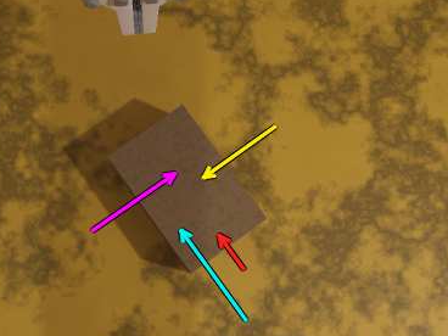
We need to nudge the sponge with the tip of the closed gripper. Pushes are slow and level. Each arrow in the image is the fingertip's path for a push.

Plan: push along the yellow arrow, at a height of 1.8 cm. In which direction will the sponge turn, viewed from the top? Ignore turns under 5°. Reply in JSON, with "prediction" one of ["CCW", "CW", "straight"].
{"prediction": "straight"}
